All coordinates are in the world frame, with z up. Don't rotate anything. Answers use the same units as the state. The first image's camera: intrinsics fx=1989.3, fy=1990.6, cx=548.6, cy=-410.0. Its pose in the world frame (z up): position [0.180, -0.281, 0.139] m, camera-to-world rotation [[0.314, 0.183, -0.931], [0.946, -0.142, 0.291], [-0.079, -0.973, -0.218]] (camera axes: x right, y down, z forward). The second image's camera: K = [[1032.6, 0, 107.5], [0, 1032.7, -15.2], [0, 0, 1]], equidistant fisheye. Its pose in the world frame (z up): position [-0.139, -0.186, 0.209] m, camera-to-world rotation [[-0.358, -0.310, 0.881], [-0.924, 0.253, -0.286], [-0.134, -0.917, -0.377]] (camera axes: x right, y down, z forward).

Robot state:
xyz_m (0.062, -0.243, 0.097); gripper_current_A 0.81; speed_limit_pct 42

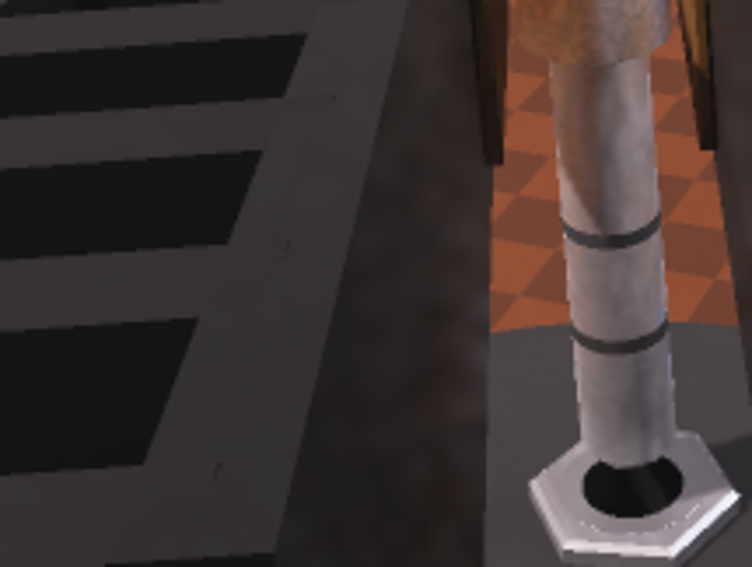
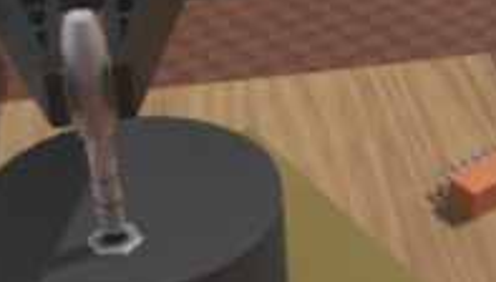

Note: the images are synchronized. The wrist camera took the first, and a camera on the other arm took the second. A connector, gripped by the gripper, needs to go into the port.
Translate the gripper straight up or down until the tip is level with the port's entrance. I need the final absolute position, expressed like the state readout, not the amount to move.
(0.062, -0.243, 0.094)

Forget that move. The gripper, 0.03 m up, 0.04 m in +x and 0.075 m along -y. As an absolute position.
(0.102, -0.318, 0.127)
